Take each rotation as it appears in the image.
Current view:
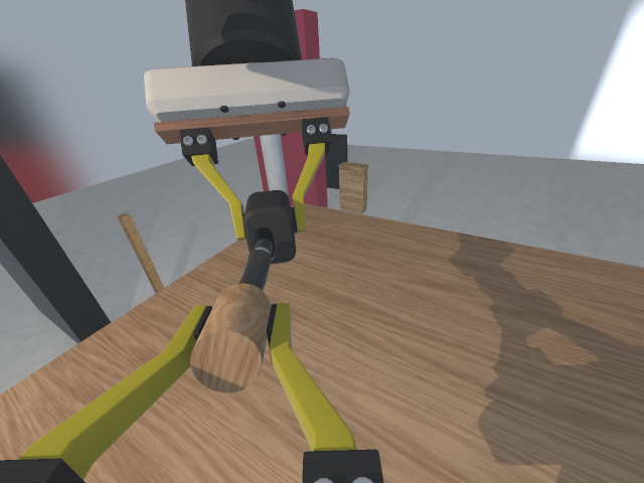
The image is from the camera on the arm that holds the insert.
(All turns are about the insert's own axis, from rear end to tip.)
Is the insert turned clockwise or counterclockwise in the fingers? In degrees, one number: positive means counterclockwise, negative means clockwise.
-18
